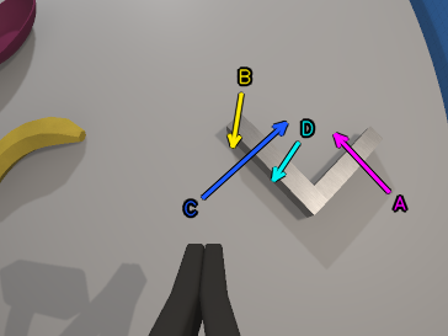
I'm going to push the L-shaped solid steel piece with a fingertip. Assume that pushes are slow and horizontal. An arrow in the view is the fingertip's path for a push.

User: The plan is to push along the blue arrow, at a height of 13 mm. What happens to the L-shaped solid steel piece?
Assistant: It slides, and turns clockwise by about 35° (seen from above).
